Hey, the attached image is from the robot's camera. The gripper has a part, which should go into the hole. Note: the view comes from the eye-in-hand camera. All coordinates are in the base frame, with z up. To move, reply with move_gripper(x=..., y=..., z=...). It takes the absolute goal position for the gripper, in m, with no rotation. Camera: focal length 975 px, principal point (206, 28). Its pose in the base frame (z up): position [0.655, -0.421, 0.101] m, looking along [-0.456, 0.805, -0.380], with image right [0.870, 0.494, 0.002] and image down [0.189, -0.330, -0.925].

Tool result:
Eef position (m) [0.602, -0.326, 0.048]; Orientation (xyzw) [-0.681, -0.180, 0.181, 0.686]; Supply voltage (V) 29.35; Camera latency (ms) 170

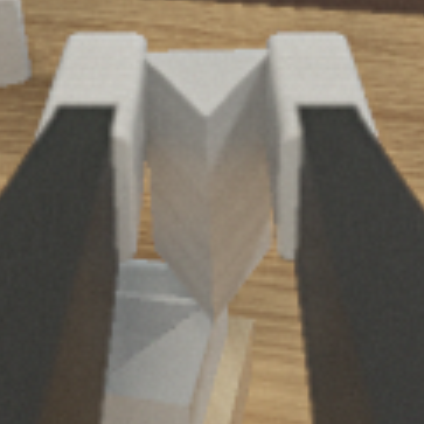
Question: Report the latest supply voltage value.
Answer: 29.35 V

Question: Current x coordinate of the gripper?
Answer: 0.602 m

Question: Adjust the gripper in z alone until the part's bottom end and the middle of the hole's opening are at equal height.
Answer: move_gripper(x=0.602, y=-0.326, z=0.044)
